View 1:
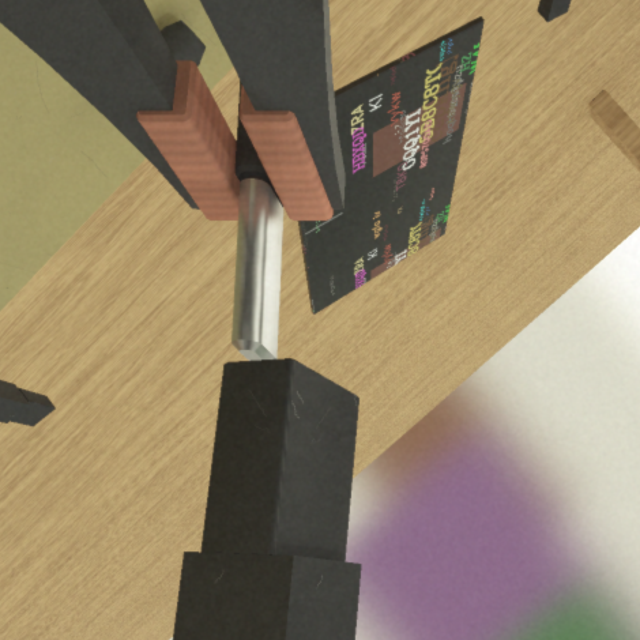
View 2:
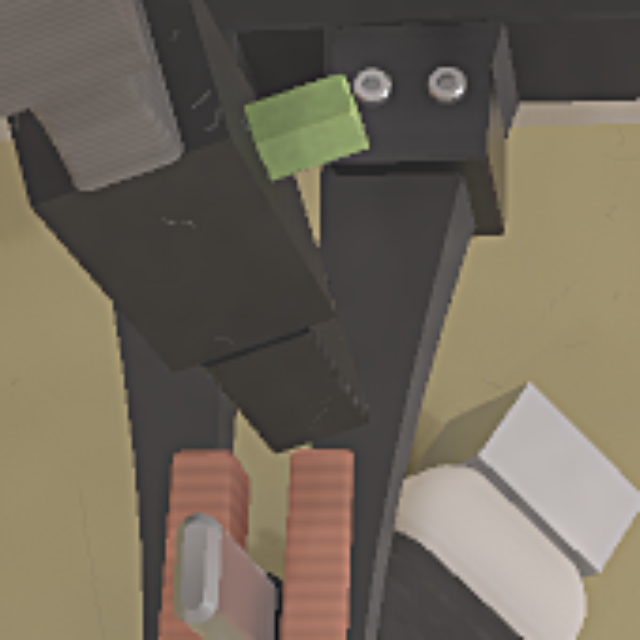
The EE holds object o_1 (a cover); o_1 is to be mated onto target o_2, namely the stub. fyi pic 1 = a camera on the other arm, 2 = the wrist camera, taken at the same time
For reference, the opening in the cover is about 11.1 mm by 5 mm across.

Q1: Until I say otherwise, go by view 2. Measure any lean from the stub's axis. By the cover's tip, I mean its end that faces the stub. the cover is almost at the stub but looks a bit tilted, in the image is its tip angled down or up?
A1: its tip is angled down.
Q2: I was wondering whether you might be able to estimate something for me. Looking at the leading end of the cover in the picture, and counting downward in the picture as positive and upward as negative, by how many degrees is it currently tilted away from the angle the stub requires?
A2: +2°
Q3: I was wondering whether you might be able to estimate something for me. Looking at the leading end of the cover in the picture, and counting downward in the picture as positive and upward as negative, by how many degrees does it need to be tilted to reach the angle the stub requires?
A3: -2°
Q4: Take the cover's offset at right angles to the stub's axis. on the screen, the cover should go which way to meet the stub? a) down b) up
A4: a
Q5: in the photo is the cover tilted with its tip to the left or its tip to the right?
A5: right
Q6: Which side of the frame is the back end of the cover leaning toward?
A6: Left
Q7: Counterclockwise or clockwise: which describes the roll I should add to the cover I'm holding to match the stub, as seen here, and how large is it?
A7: Clockwise, 18°.
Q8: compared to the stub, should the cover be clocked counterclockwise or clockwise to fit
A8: clockwise
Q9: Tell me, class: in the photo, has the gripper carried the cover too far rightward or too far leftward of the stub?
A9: It has carried it too far rightward.
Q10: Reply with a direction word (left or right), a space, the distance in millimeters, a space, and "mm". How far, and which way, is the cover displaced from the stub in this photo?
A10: right 11 mm
